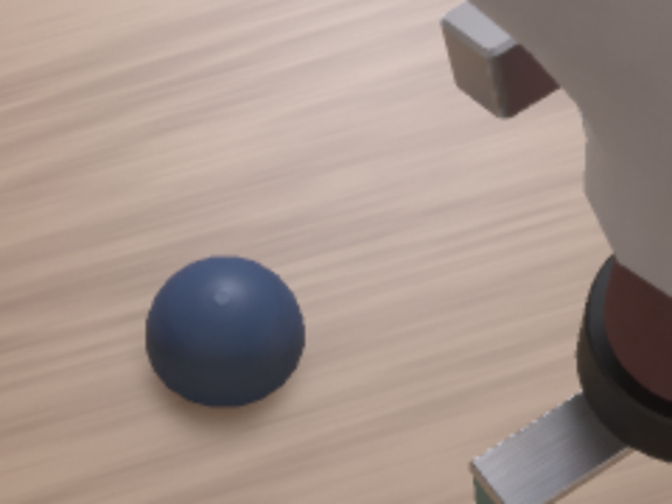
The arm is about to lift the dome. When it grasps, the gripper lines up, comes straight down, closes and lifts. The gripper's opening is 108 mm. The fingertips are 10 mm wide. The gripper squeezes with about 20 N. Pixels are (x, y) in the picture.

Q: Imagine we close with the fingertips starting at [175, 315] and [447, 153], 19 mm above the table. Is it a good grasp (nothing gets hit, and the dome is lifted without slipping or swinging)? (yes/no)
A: no
